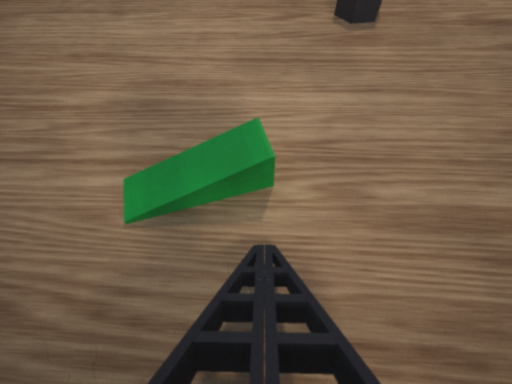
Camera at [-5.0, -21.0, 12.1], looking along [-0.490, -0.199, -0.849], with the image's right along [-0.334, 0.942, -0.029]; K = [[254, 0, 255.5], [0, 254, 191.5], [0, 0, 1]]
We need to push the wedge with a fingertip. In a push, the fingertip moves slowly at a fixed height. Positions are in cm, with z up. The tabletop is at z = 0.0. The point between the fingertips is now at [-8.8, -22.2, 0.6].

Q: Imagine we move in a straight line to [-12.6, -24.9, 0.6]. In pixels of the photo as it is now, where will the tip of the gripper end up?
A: [240, 171]

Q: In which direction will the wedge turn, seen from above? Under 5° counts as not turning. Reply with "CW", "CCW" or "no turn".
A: CCW

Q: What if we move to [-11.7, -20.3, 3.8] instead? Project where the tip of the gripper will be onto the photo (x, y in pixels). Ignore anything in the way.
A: [332, 167]

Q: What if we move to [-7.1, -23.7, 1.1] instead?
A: [220, 268]
